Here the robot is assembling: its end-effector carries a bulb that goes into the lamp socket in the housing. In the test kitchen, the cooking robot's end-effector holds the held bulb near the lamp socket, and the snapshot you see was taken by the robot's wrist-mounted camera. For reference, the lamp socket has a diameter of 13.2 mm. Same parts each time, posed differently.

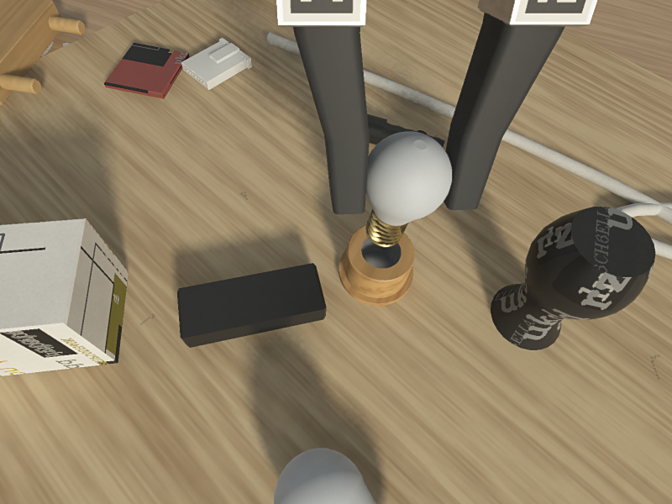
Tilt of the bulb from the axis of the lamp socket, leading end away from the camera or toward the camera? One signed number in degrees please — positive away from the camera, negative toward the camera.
-4.6
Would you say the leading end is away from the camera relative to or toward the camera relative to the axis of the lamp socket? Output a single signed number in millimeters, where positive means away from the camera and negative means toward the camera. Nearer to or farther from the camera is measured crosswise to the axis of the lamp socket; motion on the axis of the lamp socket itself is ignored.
+2.5
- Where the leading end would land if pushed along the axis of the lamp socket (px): [380, 243]
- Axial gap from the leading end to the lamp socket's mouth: 6.9 mm

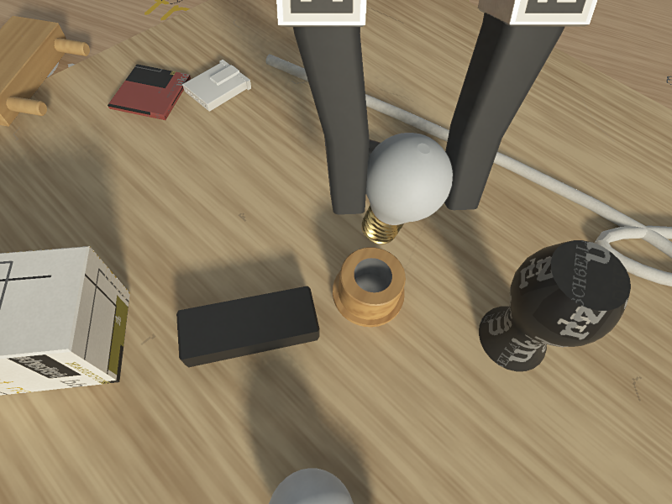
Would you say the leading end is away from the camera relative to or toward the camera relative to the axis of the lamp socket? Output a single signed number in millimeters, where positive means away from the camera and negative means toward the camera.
+7.9
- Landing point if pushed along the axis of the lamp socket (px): [372, 254]
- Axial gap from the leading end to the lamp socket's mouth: 16.3 mm

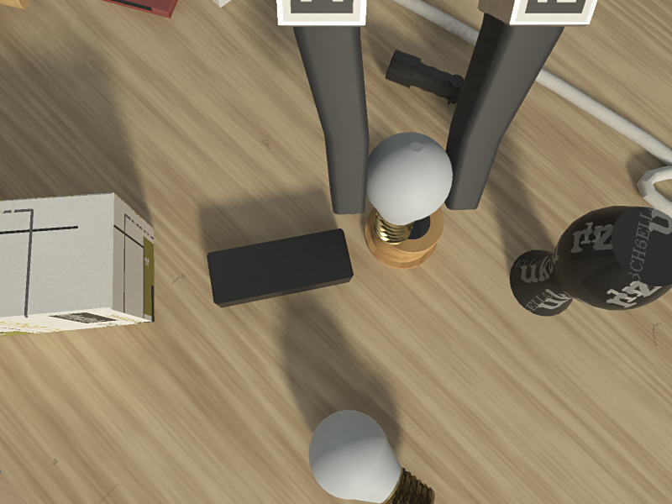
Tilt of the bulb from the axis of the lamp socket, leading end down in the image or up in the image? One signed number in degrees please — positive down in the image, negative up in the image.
+15.4
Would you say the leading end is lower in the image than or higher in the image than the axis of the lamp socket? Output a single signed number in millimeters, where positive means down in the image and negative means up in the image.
+4.1
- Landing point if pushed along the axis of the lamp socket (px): [390, 231]
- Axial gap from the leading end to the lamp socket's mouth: 1.6 mm

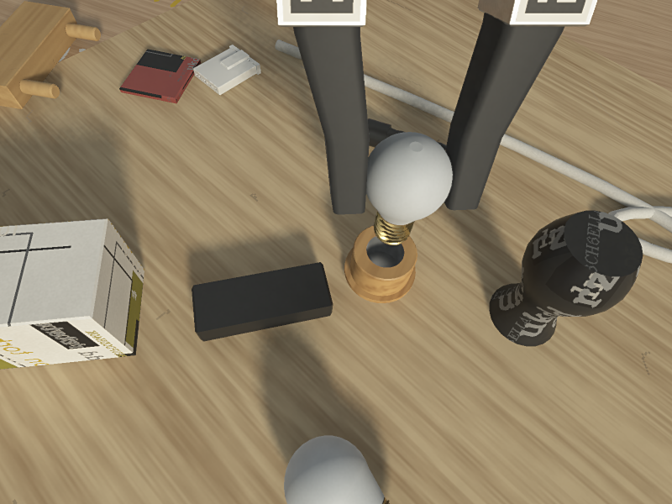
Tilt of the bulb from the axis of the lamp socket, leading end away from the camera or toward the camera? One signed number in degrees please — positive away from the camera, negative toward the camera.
0.0
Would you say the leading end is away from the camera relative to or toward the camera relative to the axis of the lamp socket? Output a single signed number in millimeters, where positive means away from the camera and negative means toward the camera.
0.0
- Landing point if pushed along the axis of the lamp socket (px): [385, 250]
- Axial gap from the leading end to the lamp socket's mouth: 13.3 mm

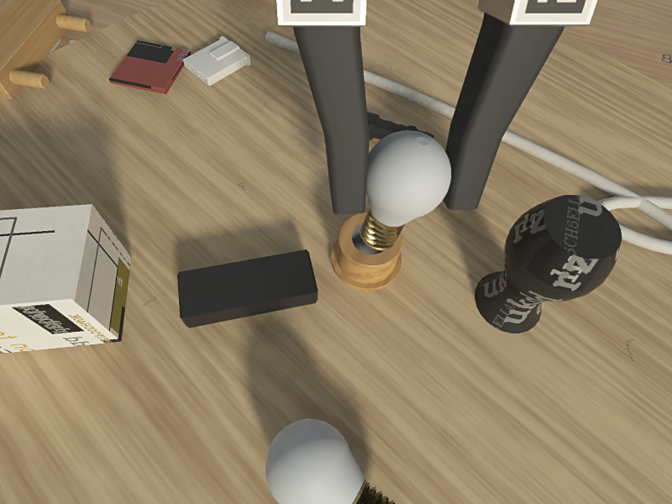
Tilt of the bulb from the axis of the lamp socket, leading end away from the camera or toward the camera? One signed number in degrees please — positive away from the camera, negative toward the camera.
-10.8
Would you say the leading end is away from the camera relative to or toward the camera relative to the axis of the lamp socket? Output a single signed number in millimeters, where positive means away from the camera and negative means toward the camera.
-6.7
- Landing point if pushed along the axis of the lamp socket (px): [372, 255]
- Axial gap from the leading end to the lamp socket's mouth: 12.1 mm

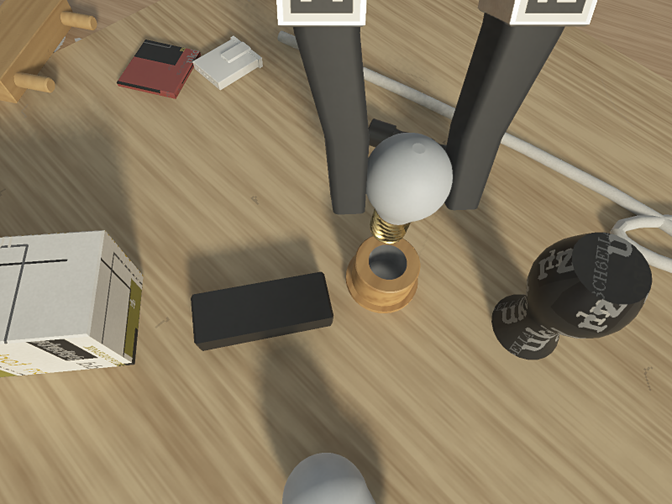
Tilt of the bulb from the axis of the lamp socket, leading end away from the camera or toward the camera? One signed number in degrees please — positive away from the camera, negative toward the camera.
-2.4
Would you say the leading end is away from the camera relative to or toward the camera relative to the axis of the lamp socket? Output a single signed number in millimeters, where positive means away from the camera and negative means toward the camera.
+4.8
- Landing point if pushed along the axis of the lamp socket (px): [381, 246]
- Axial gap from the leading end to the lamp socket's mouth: 12.6 mm

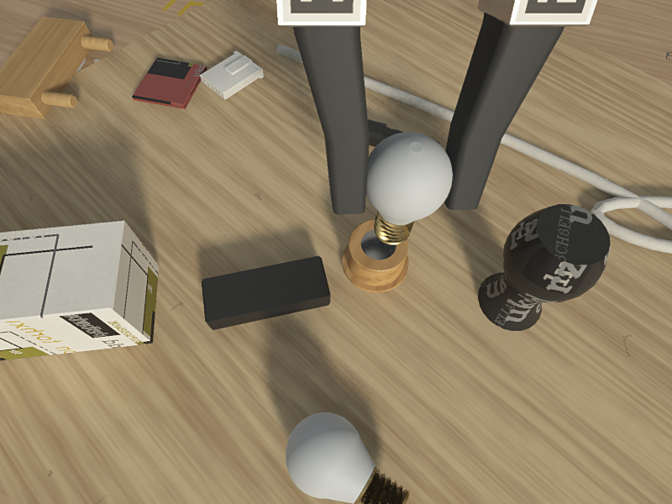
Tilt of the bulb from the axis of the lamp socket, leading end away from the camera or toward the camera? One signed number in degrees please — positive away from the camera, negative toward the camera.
-1.6
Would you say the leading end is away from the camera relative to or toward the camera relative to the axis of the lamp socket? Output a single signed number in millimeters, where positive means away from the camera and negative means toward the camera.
-6.9
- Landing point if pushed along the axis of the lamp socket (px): [384, 262]
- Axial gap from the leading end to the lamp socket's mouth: 22.3 mm

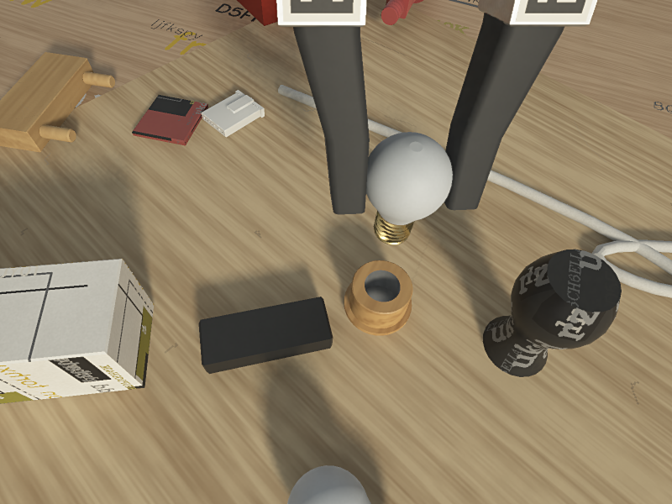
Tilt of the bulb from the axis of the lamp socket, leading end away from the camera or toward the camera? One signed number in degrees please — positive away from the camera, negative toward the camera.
+3.1
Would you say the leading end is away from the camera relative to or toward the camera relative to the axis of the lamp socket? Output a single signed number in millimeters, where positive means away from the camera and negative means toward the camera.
+5.0
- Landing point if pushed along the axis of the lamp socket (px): [380, 273]
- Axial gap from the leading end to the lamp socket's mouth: 27.2 mm
